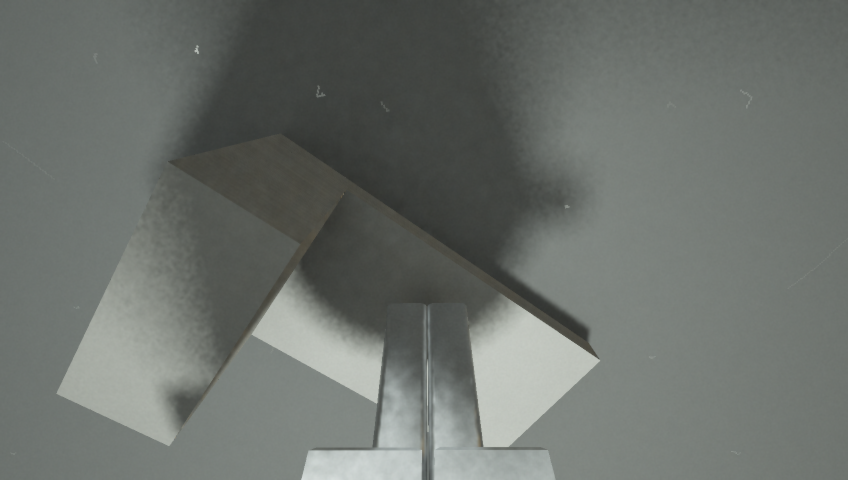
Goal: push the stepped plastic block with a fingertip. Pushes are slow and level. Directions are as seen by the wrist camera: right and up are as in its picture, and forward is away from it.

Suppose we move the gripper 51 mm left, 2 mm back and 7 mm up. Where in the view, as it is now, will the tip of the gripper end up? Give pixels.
(238, 294)

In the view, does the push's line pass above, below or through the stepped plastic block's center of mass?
Through it

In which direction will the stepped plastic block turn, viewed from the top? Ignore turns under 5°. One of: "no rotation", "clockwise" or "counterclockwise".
no rotation
